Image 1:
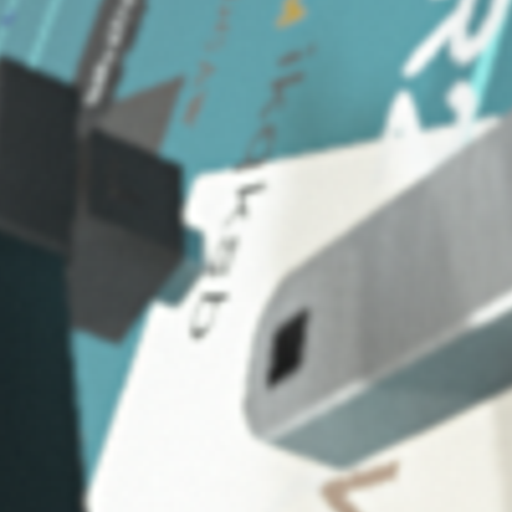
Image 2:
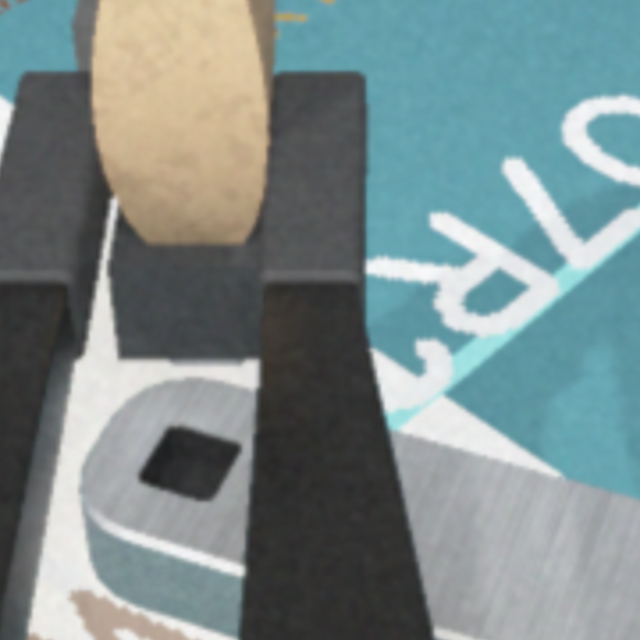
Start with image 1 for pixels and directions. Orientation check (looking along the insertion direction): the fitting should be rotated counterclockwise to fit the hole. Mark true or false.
False

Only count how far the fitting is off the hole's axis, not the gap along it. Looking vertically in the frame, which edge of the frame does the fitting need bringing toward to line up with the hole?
The bottom edge

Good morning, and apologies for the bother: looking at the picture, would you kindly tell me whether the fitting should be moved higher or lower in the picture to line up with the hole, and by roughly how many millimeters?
Lower, by 4.0 mm

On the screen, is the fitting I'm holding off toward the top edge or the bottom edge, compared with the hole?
top

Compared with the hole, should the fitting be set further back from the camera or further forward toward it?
Further forward

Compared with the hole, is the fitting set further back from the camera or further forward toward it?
Further back
